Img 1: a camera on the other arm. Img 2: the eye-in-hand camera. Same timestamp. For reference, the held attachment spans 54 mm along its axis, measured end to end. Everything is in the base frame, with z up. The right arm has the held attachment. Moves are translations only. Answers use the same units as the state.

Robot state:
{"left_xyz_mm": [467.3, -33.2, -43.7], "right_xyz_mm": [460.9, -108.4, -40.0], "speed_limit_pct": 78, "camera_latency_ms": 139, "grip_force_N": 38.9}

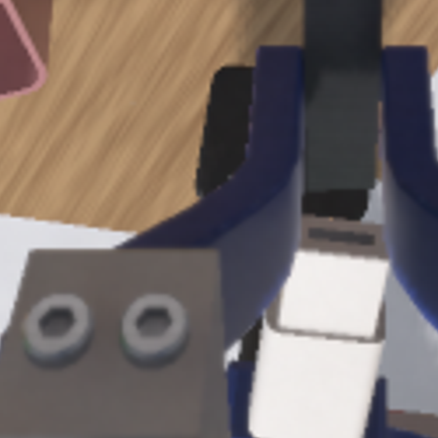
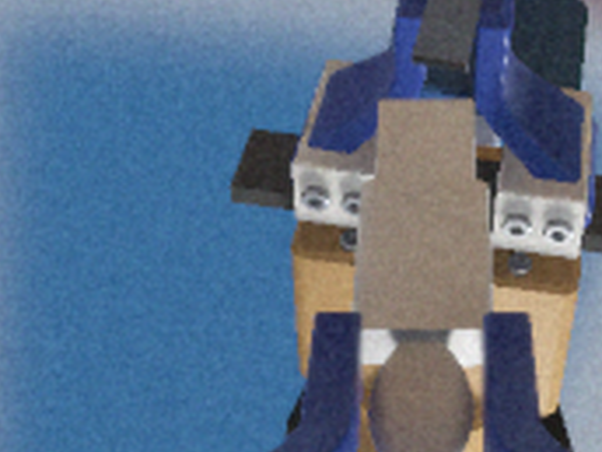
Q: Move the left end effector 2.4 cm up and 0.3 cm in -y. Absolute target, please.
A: [467.3, -36.2, -19.7]
